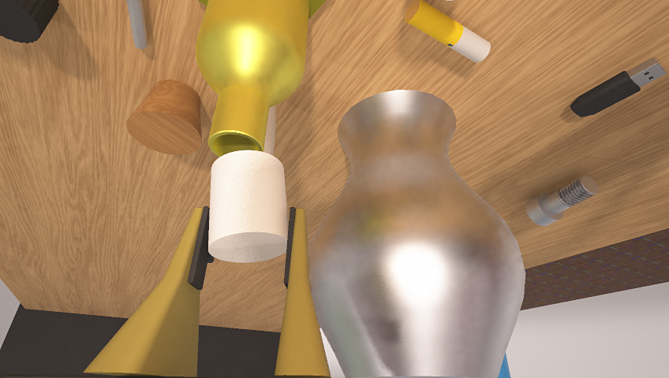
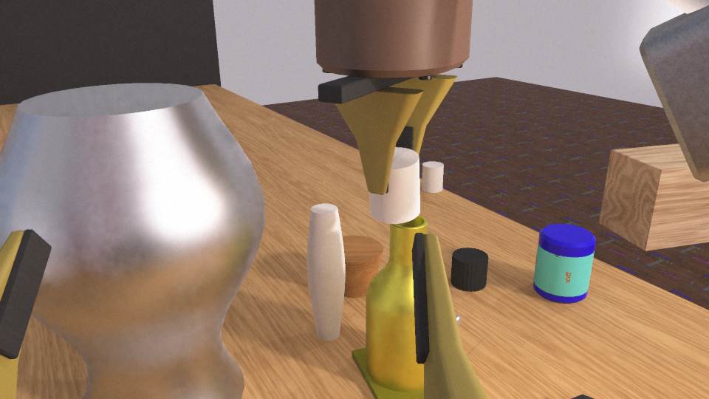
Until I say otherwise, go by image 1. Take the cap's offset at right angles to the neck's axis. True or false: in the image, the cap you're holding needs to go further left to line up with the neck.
True
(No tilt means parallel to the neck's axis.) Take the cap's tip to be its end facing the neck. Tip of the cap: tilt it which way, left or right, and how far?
8° to the right
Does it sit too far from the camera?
Yes.
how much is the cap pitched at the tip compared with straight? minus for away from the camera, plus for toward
-3°
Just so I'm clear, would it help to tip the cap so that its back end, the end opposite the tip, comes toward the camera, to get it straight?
No
